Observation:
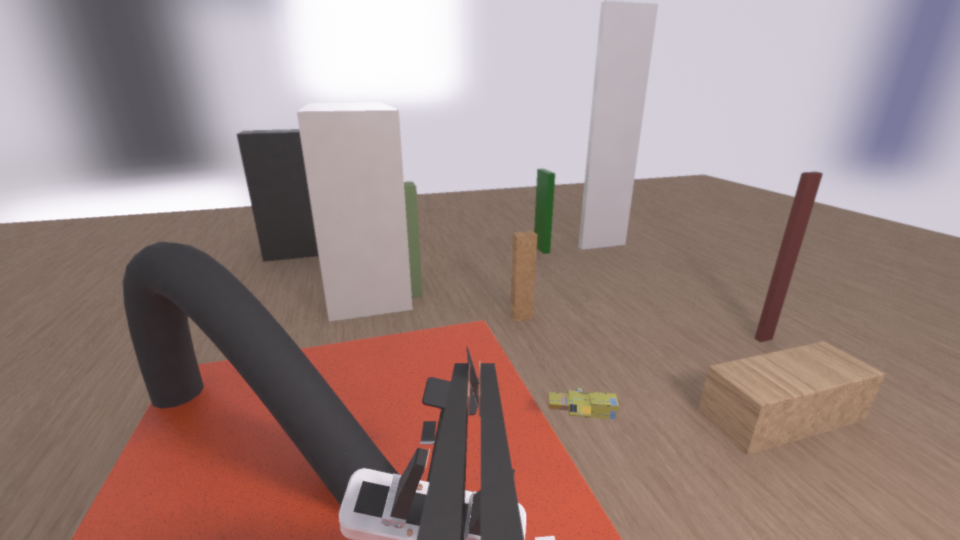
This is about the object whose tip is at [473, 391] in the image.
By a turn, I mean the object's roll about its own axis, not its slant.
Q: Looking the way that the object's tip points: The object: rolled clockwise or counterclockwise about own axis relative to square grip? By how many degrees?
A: 18° counterclockwise
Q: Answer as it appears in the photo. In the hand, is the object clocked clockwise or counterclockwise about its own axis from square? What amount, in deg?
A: 18° counterclockwise
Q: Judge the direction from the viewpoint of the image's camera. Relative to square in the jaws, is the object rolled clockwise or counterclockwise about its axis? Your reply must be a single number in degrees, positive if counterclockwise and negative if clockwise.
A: 18
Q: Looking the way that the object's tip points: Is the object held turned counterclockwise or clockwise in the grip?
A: counterclockwise
